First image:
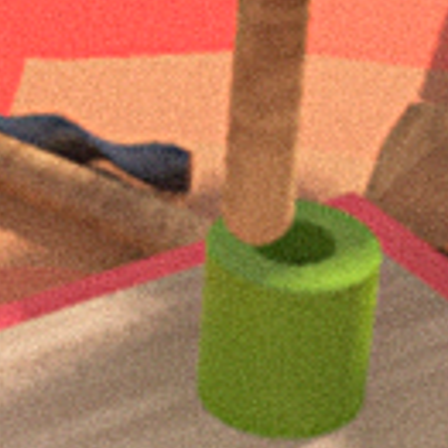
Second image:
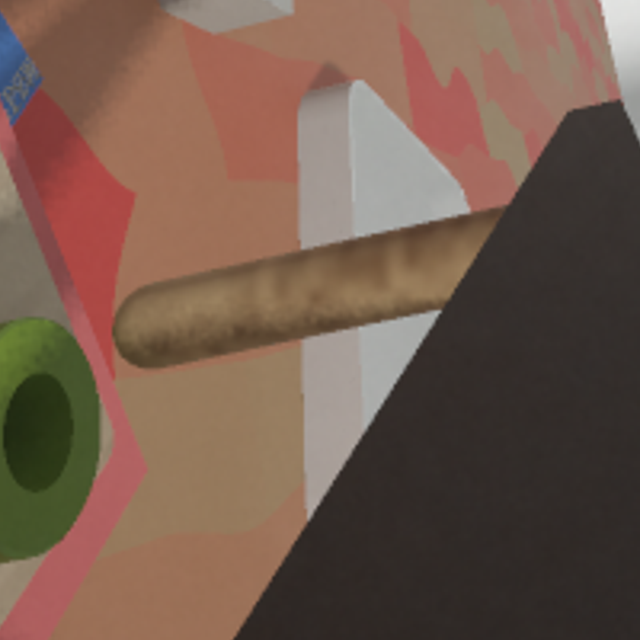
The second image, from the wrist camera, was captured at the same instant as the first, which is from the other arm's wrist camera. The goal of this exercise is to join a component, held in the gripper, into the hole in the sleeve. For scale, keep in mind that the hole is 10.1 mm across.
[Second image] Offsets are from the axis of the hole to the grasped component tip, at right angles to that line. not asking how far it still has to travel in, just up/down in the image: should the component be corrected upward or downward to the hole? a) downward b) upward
a
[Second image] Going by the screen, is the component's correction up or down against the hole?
The correction is down on the screen.
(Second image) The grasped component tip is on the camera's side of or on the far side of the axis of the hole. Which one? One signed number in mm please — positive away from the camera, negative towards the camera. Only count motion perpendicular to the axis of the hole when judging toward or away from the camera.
5.6
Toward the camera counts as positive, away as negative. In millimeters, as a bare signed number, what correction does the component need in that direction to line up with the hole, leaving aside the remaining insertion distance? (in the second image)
5.6
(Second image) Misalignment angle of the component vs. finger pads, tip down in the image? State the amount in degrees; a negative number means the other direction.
0.0
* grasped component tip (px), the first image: (255, 238)
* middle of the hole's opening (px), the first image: (293, 242)
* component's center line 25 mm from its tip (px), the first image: (270, 39)
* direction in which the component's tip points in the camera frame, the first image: [-0.06, 0.83, 0.56]
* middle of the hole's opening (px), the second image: (39, 430)
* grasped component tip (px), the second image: (119, 333)
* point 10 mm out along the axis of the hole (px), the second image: (140, 410)
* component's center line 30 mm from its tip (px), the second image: (411, 270)
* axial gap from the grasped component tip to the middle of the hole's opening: 5.1 mm
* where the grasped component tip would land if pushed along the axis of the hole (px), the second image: (72, 343)
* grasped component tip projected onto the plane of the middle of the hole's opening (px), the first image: (252, 276)
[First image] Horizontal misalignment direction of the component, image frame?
left
